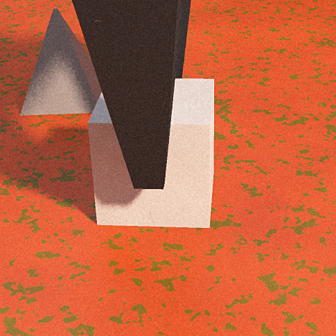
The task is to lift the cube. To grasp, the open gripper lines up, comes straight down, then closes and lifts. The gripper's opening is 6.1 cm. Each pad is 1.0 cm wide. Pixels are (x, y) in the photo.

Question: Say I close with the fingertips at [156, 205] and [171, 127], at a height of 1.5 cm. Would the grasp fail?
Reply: No.
